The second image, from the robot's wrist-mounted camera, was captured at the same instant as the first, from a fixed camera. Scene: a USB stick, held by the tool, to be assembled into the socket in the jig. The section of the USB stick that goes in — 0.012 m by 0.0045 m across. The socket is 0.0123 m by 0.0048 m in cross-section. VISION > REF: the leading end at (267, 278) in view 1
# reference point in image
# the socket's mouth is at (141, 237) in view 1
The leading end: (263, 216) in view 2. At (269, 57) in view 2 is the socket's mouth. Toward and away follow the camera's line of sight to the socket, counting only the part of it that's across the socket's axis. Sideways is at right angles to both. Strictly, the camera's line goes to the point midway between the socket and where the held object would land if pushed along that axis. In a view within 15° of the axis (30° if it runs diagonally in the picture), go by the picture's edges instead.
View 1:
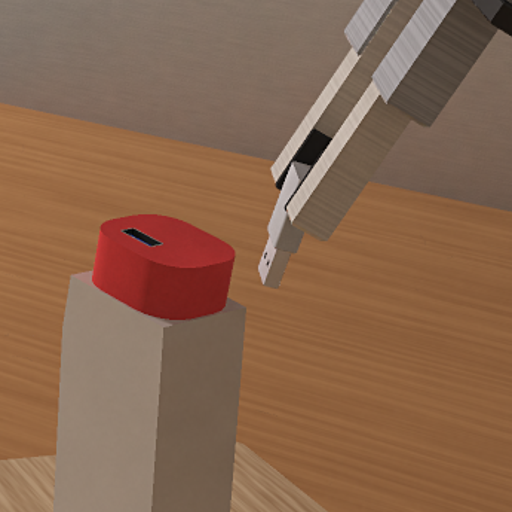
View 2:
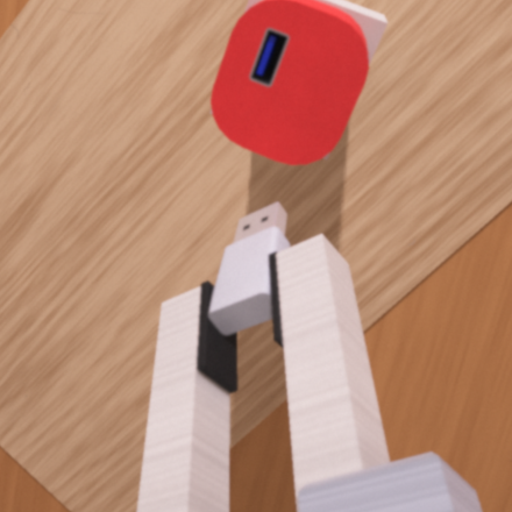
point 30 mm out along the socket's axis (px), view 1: (158, 140)
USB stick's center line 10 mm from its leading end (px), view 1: (279, 247)
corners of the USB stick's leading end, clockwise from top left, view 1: (257, 267), (272, 271), (278, 289), (263, 285)
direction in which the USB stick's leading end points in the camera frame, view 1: [-0.29, 0.86, 0.41]
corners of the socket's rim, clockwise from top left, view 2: (268, 29), (288, 36), (269, 85), (250, 78)
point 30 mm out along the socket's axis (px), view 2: (245, 89)
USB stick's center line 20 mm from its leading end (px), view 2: (252, 269)
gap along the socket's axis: 1 mm
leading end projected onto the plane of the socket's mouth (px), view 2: (263, 215)
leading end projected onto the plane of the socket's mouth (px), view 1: (267, 280)
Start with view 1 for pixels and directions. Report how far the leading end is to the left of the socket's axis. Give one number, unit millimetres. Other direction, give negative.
-38
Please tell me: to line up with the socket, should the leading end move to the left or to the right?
left
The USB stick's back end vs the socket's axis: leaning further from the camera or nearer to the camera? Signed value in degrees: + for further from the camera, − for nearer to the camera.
-0.7
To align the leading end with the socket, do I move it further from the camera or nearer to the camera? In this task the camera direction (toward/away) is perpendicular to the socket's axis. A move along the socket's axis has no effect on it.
further
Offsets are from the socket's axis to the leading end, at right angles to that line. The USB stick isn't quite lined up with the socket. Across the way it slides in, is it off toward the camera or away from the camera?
toward
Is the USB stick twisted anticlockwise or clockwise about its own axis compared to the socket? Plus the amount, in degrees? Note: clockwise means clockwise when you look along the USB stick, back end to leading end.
38.8° clockwise
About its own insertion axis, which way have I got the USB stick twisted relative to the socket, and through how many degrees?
Clockwise, through 38.8 degrees.
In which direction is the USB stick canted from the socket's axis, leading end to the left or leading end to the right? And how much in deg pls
8.3° left
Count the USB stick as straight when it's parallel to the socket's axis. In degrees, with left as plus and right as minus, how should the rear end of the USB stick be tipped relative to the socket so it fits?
+8.3°
